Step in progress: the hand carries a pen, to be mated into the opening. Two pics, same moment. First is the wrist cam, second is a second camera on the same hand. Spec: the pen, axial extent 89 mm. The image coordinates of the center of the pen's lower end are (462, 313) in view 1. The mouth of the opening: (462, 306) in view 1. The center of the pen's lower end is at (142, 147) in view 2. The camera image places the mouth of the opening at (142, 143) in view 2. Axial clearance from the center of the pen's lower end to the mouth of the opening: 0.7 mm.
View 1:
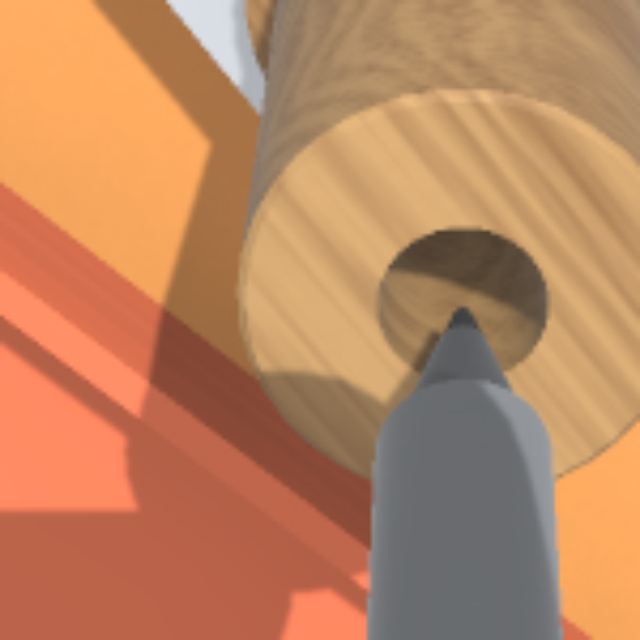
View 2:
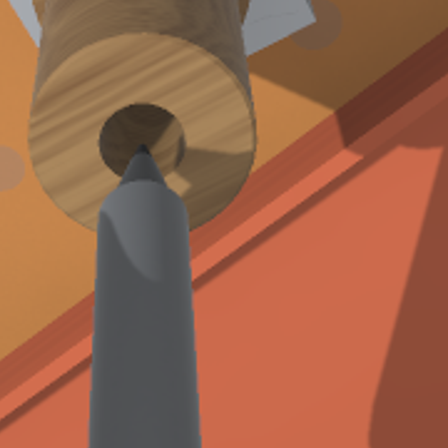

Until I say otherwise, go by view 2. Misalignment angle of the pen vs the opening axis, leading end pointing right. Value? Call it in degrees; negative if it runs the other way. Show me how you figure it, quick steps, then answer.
Leading end at (142, 147)
30 mm back along its center line: (143, 333)
If it were straight, that would be at (143, 333)
The difference has a component of 0.0 px left
At about 13.73 px/mm, that's 0.0 / 13.73 = 0.0 mm
Its tail end leans asin(0.0 / 30) = 0° that way
Answer: 0

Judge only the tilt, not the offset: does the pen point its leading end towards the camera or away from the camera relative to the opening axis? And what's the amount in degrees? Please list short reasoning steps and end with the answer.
If it were straight, the pen would be seen about 27° from end-on
It's seen about 27° from end-on
Its tail end leans 27 - 27 = 0°
Answer: 0°
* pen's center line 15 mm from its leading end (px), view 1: (463, 477)
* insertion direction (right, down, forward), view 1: [0.01, -0.57, 0.82]
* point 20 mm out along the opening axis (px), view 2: (143, 257)
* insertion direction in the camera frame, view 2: [0.01, -0.57, 0.82]
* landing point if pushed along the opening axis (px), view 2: (142, 143)
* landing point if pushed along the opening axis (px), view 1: (462, 306)
